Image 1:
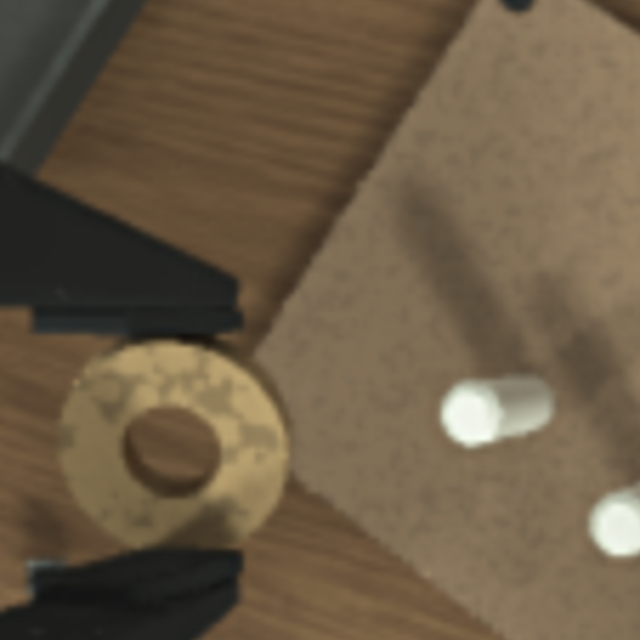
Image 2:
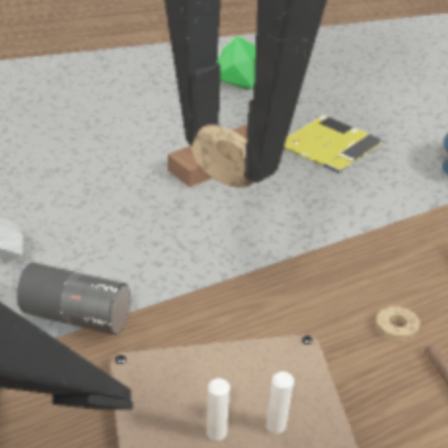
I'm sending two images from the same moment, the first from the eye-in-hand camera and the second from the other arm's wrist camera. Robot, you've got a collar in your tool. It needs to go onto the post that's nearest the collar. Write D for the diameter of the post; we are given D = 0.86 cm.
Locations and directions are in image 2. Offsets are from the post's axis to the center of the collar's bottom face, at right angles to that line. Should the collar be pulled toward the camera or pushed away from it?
pulled
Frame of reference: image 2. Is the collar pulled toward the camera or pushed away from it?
pushed
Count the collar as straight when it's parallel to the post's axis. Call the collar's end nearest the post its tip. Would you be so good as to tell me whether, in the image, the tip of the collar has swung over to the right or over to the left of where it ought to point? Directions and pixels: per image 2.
It has swung 24.8° over to the left.
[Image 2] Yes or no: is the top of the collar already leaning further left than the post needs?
no
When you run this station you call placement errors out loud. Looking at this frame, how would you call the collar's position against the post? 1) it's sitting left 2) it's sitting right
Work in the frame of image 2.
1
